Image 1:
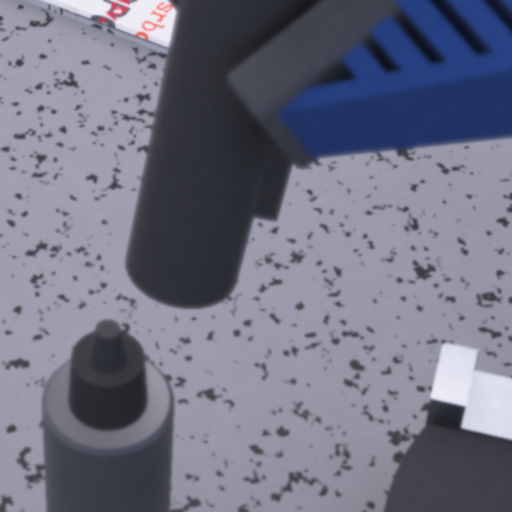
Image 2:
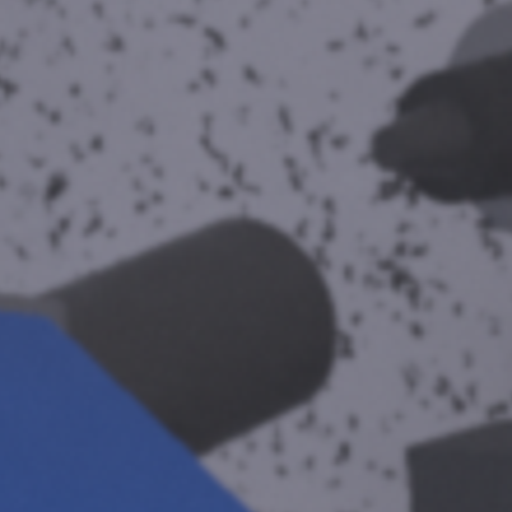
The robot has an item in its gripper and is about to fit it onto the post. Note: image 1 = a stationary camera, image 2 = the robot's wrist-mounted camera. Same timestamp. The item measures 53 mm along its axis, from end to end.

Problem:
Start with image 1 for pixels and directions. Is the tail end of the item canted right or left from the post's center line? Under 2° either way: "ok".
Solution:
Right
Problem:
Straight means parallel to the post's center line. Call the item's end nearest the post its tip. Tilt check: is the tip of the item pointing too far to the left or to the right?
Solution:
left
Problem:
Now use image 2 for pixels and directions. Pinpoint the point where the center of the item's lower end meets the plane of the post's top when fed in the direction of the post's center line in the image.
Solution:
[402, 279]
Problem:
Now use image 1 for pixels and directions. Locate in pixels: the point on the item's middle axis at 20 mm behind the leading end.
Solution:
[213, 129]
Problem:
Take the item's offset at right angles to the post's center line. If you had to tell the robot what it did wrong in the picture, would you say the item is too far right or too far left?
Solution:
I'd say it's too far right.
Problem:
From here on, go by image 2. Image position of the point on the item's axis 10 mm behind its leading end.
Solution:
[150, 362]
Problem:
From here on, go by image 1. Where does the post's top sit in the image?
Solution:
[107, 328]
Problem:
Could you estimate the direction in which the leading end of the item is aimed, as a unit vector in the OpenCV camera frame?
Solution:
[-0.15, 0.72, 0.68]
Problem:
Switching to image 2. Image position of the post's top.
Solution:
[386, 149]
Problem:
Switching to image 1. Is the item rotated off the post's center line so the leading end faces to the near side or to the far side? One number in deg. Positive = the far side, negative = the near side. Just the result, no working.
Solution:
-5
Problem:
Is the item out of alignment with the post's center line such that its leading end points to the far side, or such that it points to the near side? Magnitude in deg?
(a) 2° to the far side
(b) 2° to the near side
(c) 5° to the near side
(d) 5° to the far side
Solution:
c
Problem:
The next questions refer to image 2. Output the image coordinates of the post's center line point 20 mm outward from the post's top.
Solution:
[147, 197]
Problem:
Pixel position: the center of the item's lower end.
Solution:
[257, 314]
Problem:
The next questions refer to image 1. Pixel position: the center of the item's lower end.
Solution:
[181, 270]
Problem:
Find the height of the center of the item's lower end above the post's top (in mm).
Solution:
13
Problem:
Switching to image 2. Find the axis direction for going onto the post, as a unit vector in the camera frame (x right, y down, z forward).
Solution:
[0.82, -0.20, 0.53]
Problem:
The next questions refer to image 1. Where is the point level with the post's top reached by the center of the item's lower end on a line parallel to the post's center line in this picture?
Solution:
[177, 343]
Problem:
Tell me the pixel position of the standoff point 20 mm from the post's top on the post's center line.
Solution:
[107, 209]
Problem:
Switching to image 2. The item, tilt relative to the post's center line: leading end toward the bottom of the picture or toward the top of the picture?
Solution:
Up
